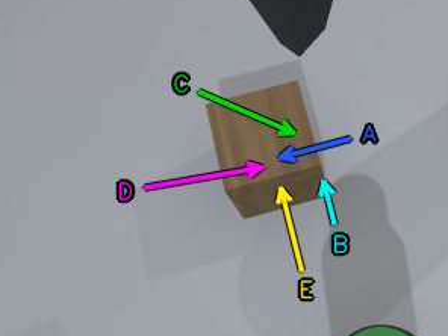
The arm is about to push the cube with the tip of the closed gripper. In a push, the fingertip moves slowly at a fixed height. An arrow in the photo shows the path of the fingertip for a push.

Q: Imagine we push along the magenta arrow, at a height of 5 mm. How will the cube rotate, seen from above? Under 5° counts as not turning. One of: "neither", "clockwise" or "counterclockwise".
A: neither
